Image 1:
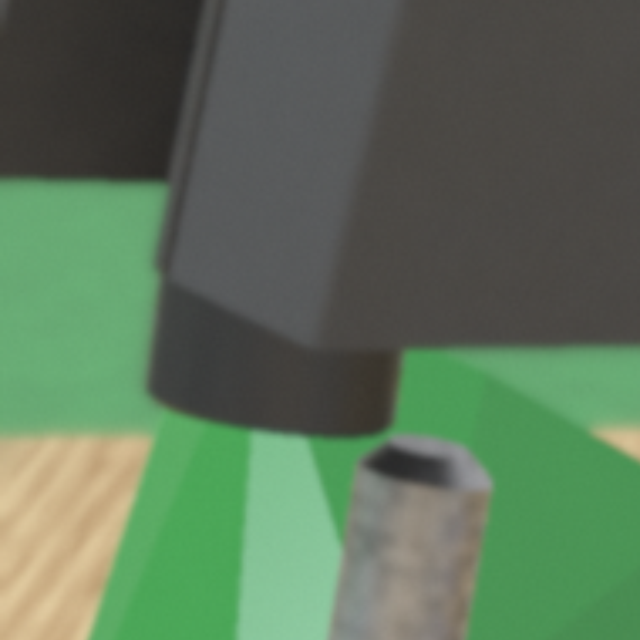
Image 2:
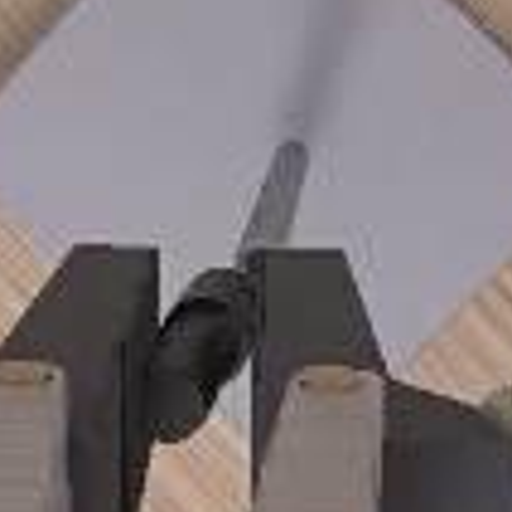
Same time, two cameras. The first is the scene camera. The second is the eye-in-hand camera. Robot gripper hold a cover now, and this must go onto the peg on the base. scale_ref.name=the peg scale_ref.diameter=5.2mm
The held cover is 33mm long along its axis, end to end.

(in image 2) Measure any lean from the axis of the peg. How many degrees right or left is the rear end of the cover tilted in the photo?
3° left.

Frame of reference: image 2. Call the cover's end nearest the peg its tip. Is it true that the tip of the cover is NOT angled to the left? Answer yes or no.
yes

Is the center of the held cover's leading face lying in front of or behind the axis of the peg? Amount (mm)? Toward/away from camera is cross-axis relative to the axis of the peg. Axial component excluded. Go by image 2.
Behind, 5.9 mm

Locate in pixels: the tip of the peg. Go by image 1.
(429, 445)

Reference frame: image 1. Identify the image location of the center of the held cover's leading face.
(268, 413)

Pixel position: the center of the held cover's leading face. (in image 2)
(224, 309)

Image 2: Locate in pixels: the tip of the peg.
(257, 263)

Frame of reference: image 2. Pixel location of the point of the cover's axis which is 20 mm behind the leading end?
(192, 362)

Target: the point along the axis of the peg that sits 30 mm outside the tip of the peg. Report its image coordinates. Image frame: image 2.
(231, 345)

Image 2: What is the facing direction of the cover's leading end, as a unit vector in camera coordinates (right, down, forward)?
[0.12, -0.27, 0.95]

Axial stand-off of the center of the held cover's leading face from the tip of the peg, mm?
0.4 mm

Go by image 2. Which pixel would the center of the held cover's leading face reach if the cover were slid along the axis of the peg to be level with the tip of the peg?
(224, 308)

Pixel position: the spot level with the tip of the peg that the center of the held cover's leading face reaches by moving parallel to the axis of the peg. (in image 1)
(267, 423)

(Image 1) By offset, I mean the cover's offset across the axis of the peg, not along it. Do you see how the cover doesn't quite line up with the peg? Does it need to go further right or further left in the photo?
It needs to go further right.

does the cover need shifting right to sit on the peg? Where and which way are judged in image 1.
yes
